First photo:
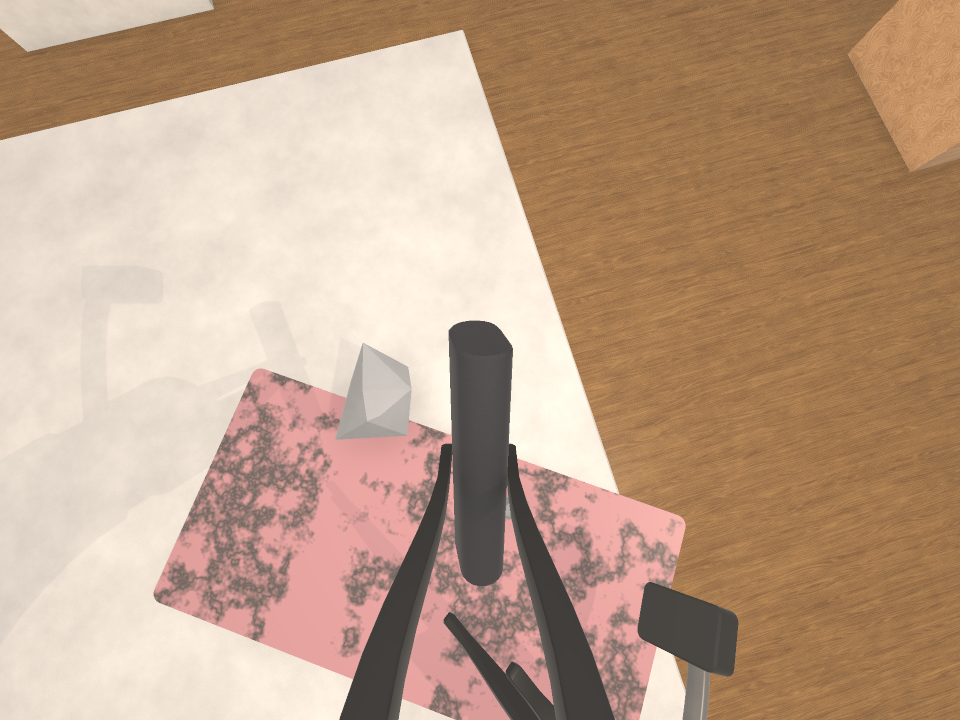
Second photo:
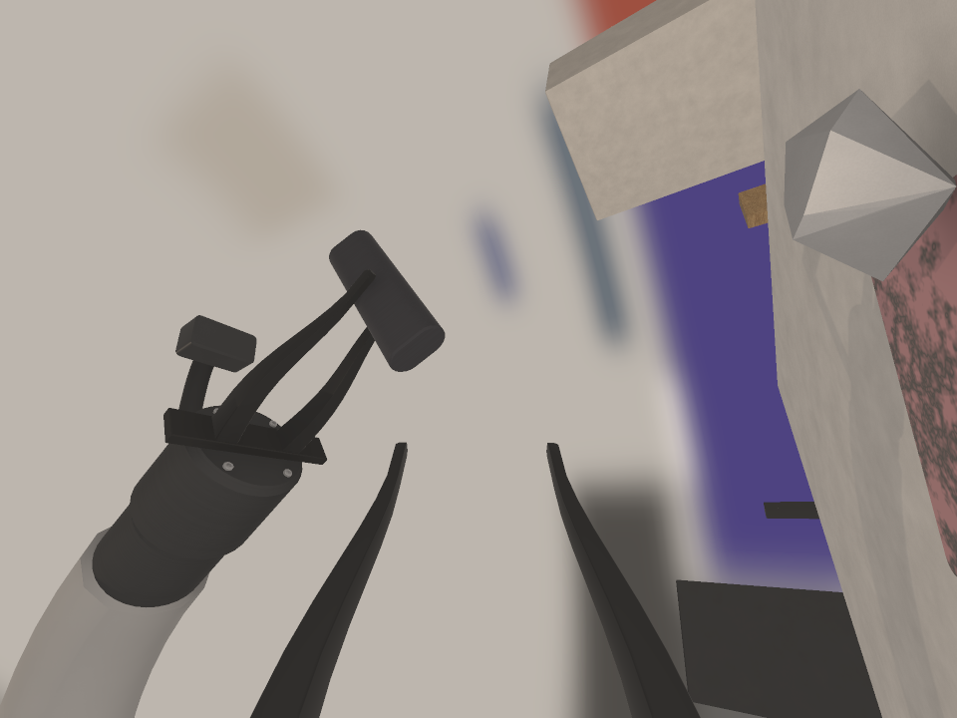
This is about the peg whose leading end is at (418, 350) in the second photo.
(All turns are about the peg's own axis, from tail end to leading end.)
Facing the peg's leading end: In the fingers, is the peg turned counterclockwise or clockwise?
Clockwise
